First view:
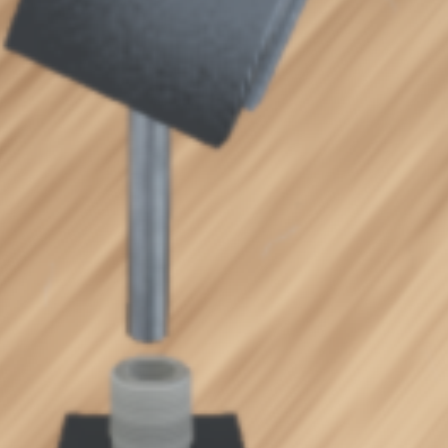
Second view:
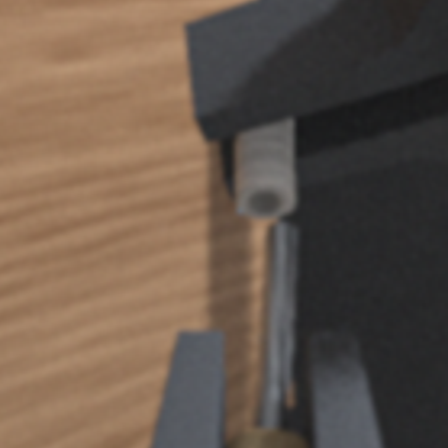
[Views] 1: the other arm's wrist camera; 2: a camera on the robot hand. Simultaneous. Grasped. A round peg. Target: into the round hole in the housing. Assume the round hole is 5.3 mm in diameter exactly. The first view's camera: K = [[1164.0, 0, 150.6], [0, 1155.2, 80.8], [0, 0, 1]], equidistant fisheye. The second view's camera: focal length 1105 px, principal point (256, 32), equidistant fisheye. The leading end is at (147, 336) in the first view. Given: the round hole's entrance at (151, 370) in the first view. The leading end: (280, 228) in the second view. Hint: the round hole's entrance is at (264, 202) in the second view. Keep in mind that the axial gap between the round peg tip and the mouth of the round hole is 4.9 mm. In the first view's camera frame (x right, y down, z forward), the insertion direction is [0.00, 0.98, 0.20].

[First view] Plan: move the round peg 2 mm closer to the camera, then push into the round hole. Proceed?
No. That move goes the wrong way. Tilt the round peg's back end 3° closer to the camera, pivoting on its leading end. Shift the round peg 2 mm farther from the camera. Then slide it straight in.
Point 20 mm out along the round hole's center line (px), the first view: (151, 188)
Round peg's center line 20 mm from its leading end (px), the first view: (149, 144)
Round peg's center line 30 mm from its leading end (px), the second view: (270, 420)
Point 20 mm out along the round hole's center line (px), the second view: (264, 321)
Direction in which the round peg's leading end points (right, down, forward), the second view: [0.06, -0.67, 0.74]
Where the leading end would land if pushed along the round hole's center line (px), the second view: (280, 201)
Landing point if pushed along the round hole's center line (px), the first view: (147, 379)
